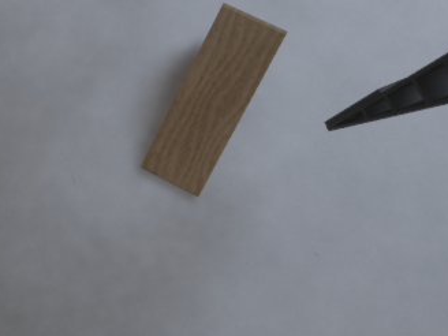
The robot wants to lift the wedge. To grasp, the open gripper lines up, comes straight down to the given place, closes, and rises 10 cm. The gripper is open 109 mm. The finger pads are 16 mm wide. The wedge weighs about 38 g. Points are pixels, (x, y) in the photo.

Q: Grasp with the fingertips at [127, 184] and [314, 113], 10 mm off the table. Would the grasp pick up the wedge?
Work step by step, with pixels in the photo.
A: Way in: clear.
The fingers overlap it by 7 mm from their tips.
They meet a corner or a slope.
That's too steep for friction to hold.
Answer: No
